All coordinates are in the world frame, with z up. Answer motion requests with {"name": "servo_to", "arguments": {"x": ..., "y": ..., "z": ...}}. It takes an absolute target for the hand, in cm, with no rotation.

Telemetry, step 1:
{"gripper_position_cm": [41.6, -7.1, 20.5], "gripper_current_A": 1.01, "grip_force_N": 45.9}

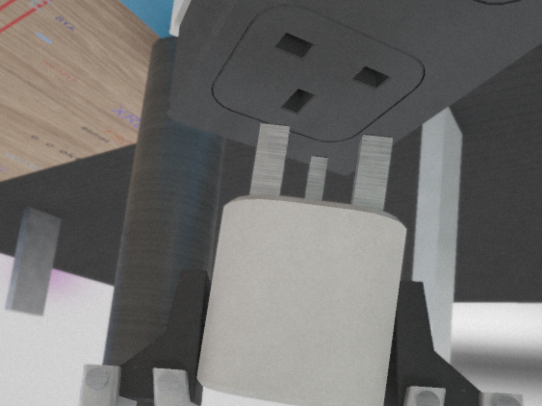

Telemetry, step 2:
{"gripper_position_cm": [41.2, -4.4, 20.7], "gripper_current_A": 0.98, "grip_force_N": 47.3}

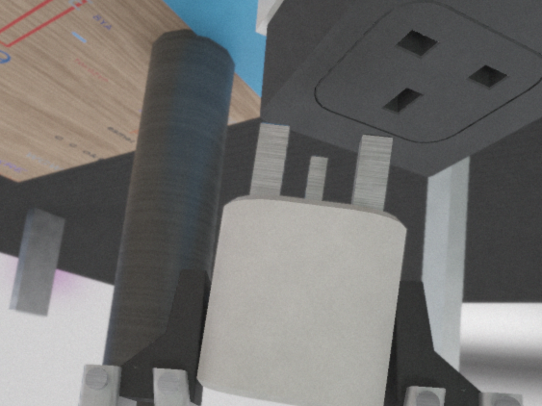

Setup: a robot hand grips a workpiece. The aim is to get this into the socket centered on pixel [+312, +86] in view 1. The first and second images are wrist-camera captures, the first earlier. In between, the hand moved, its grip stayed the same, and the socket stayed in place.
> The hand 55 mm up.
{"name": "servo_to", "arguments": {"x": 41.2, "y": -4.4, "z": 26.2}}
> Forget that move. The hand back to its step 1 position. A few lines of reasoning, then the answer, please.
Now at [41.2, -4.4, 20.7]
Move by [0.4, -2.7, -0.2]
x: 41.2 + 0.4 = 41.6
y: -4.4 - 2.7 = -7.1
z: 20.7 - 0.2 = 20.5
=> {"name": "servo_to", "arguments": {"x": 41.6, "y": -7.1, "z": 20.5}}
